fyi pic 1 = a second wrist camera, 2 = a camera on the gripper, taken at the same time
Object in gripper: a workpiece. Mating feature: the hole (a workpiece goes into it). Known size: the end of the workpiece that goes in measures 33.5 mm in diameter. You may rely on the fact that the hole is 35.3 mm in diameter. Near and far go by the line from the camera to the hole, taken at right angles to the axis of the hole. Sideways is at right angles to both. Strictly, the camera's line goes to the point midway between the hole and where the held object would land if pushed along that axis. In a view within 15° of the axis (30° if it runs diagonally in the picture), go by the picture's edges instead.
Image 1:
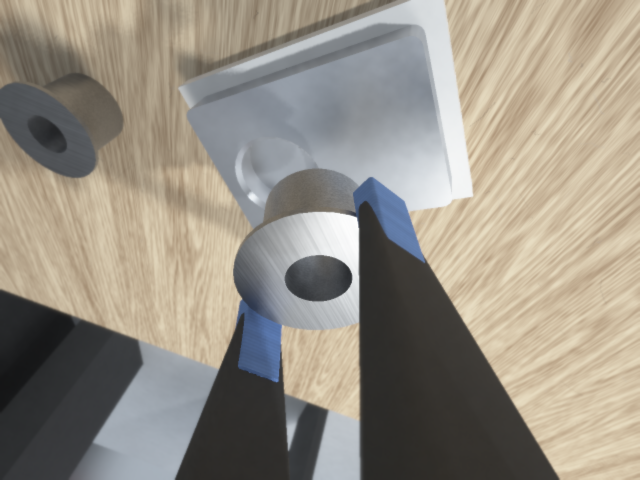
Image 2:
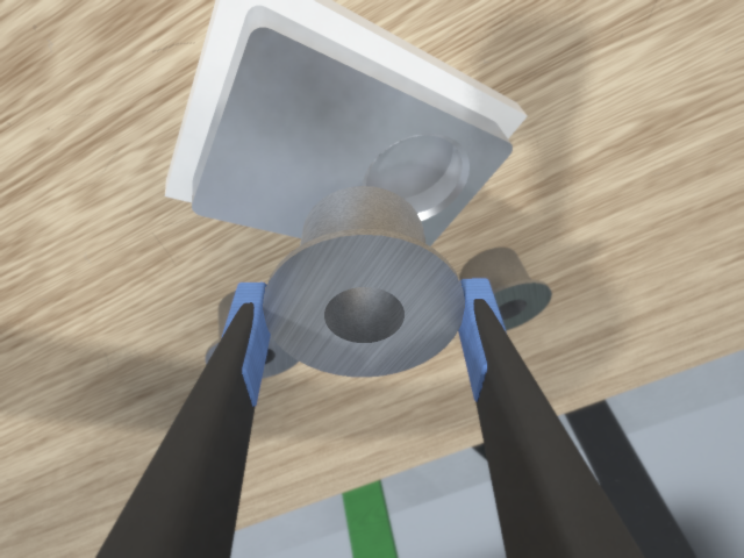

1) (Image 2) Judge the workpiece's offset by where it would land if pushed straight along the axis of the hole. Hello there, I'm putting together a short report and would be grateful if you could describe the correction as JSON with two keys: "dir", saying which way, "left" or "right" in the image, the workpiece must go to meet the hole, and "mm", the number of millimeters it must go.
{"dir": "right", "mm": 21.4}
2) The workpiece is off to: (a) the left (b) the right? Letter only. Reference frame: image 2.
a
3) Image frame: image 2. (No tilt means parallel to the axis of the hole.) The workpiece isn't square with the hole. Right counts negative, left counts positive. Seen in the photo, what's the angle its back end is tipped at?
7.4°
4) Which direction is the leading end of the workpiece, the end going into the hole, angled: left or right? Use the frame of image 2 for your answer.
right
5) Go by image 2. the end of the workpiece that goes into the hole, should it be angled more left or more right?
left
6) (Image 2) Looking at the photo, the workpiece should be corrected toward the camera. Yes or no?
No
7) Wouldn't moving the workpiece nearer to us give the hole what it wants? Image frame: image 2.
No
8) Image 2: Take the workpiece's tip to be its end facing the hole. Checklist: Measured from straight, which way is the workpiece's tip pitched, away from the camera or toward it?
The tip is pitched 14.1° away from the camera.
